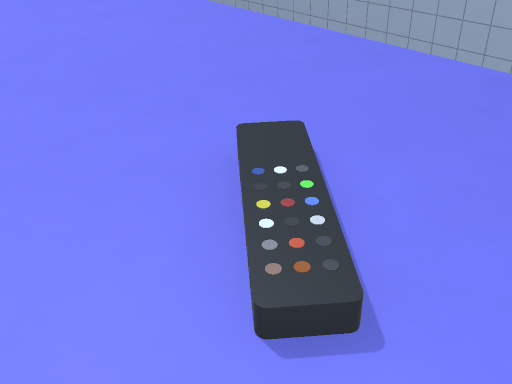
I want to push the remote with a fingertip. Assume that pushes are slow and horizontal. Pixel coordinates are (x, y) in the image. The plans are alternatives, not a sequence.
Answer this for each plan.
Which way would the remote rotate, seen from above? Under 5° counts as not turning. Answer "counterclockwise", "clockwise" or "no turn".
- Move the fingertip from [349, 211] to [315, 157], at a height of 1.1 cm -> no turn
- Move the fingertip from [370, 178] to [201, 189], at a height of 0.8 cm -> counterclockwise
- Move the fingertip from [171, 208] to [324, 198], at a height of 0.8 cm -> clockwise
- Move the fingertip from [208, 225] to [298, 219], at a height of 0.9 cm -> counterclockwise
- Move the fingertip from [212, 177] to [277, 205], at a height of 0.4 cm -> clockwise
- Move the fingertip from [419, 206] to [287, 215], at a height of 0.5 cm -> clockwise
